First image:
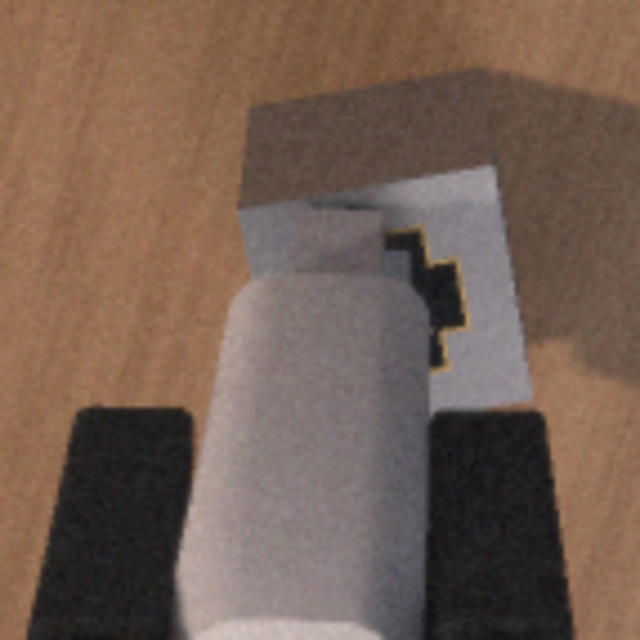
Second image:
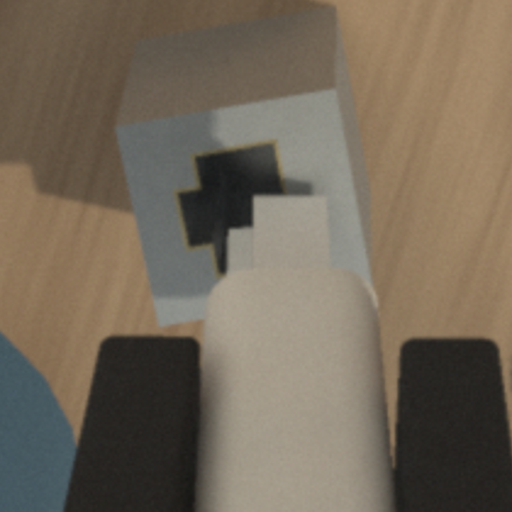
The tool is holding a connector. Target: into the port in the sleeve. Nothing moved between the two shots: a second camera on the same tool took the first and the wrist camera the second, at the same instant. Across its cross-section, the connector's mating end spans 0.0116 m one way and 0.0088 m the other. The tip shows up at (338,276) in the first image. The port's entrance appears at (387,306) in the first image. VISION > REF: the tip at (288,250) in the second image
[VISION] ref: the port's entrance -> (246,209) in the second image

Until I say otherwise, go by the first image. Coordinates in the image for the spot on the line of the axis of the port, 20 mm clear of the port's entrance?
(390,457)

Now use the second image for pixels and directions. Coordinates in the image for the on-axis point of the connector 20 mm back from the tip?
(290,389)

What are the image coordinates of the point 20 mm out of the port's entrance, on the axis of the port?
(233,336)

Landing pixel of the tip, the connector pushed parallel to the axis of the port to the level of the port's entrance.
(288,242)

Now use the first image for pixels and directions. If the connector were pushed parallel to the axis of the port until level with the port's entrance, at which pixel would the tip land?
(338,267)

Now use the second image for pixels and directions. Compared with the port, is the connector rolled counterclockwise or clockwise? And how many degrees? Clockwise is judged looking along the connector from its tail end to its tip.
12° clockwise

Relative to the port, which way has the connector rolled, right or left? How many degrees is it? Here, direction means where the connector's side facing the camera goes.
12° right

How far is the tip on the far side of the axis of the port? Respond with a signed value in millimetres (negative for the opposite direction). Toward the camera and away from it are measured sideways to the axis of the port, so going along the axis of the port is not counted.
3

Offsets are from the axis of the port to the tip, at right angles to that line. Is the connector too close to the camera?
No.

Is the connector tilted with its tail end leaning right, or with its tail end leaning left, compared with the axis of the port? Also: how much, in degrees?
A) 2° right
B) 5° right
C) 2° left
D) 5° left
A

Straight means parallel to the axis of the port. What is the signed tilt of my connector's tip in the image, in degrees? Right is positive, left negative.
-2°

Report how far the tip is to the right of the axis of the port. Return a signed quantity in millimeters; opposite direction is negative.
4

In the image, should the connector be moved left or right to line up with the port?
Left

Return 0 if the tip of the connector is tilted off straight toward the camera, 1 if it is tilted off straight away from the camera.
0

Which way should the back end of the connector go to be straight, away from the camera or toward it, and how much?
Toward the camera, 2 degrees.

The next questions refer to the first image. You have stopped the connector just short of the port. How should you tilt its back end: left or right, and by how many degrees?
Right, 2°

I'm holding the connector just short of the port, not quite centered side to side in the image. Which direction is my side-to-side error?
Leftward.

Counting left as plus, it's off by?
4 mm
